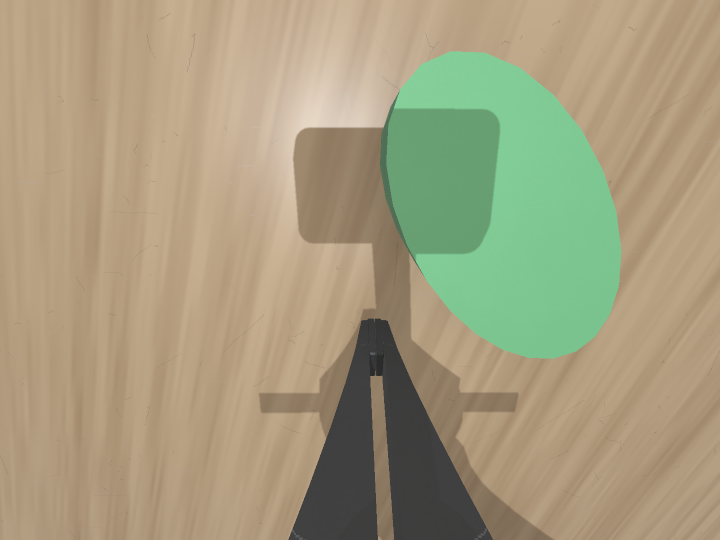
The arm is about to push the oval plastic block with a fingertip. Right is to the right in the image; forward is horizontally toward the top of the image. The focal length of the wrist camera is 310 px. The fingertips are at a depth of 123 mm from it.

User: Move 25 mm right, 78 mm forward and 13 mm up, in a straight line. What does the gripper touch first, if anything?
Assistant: The oval plastic block

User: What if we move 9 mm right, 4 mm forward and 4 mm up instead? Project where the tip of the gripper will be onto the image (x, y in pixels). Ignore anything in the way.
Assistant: (398, 325)

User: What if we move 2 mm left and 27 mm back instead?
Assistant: (367, 386)
